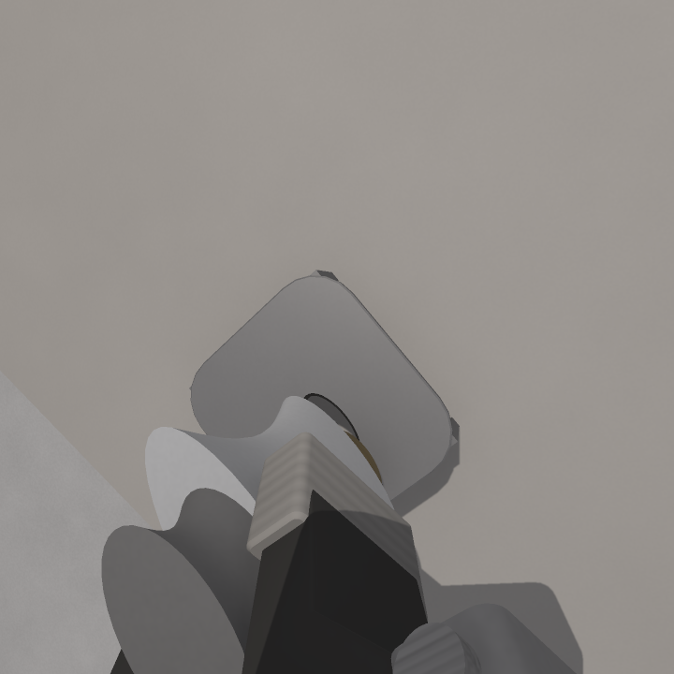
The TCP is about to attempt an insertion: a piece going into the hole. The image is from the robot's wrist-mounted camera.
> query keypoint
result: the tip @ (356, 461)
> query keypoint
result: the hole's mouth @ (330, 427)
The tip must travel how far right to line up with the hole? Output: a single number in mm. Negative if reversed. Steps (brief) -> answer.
Tip at (356, 461), hole at (330, 427)
Gap along the axis ≈ 1.0 mm
Pushed straight in, it lands at (357, 460)
Its miss has a component of 27.2 px right
Scale that way ≈ 3.91 px/mm
Offset = 27.2 / 3.91 = 7.0 mm
Final answer: -7.0
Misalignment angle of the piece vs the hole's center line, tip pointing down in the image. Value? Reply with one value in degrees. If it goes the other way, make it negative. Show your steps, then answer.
Tip at (356, 461)
50 mm back along its center line: (278, 537)
If it were straight, that would be at (275, 579)
The difference has a component of 40.1 px up in the image
At about 6.62 px/mm, that's 40.1 / 6.62 = 6.1 mm
Its rear end leans asin(6.1 / 50) = 7° that way, so its tip points down in the image
Final answer: 7
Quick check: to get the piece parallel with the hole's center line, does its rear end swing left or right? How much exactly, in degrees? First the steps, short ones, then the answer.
Tip at (356, 461)
50 mm back along its center line: (278, 537)
If it were straight, that would be at (275, 579)
The difference has a component of 2.5 px right
At about 6.53 px/mm, that's 2.5 / 6.53 = 0.4 mm
Its rear end leans asin(0.4 / 50) = 0° that way
Final answer: 0°
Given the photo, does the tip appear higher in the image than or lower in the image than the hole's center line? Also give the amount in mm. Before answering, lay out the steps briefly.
Tip at (356, 461), hole at (330, 427)
Gap along the axis ≈ 1.0 mm
Pushed straight in, it lands at (357, 460)
Its miss has a component of 30.5 px down in the image
Scale that way ≈ 3.93 px/mm
Offset = 30.5 / 3.93 = 7.8 mm
Final answer: 7.8 mm lower
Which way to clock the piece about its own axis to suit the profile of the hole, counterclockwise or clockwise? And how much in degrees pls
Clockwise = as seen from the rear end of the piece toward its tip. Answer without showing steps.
2° counterclockwise
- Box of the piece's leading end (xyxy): [333, 430, 381, 493]
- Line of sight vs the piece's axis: 18°
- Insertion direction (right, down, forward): [0.27, -0.09, 0.96]
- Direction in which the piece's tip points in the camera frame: [0.27, 0.03, 0.96]
